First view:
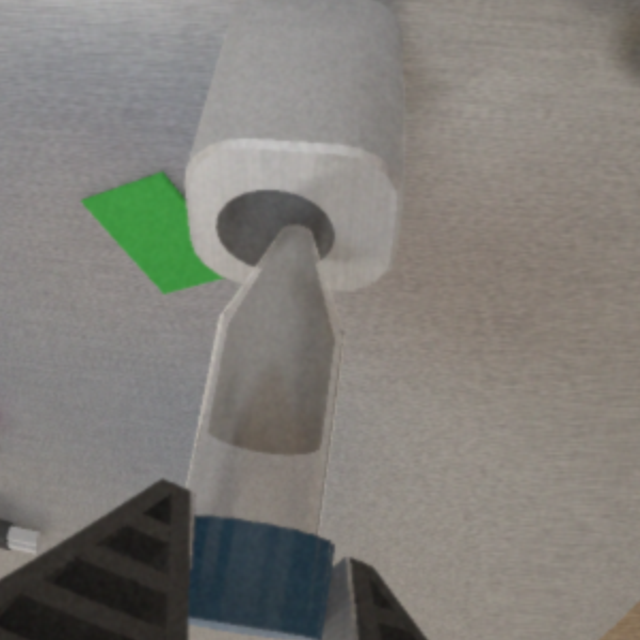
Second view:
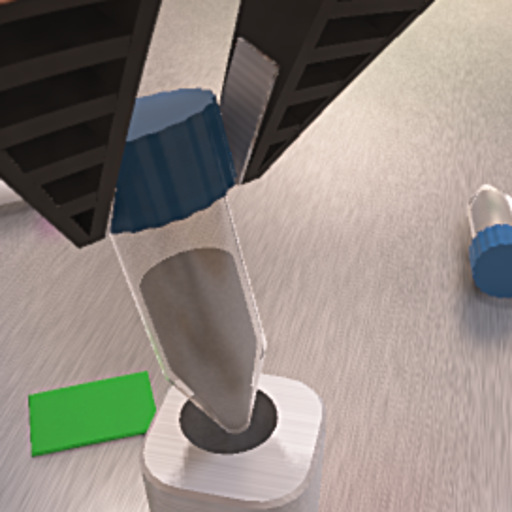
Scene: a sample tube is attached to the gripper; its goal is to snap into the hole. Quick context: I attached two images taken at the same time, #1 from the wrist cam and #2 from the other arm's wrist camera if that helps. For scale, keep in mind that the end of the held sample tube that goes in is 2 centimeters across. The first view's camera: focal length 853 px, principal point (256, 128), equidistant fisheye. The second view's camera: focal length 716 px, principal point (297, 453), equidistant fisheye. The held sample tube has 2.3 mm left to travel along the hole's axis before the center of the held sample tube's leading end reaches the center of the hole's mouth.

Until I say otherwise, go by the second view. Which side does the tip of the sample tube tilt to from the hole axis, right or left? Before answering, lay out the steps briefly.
Tip at (237, 425)
50 mm back along its center line: (163, 200)
If it were straight, that would be at (229, 204)
The difference has a component of 67.7 px left
At about 6.34 px/mm, that's 67.7 / 6.34 = 10.7 mm
Its back end leans asin(10.7 / 50) = 12° that way, so its tip points right
=> Right

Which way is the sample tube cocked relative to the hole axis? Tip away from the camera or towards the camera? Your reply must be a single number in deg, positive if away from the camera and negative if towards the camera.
-6

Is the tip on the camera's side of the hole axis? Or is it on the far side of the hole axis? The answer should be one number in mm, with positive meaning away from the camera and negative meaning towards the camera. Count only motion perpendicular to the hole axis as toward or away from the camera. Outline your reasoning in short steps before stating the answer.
The second view: tip at (237, 425), hole at (228, 416)
The first view: tip at (296, 232), hole at (274, 232)
Let g be the gap along the axis, d the offset away from the second view's camera, and s the offset to the right in the second view
s ≈ 1.7 mm
In the second view it looks -1.8 mm out along the axis: 0.69 g + 0.72 d - 0.01 s = -1.8
In the first view it looks 3.6 mm across the axis (right is positive): -0.92 d - 0.4 s = 3.6
Solving: g = 2.3 mm, d = -4.7 mm
=> -4.7
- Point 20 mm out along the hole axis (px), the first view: (259, 324)
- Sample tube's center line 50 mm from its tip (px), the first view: (249, 529)
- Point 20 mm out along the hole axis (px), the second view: (224, 343)
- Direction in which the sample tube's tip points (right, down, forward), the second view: [0.19, 0.70, 0.69]
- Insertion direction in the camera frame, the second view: [-0.03, 0.65, 0.76]
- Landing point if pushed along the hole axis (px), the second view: (237, 433)
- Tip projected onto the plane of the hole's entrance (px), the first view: (298, 222)
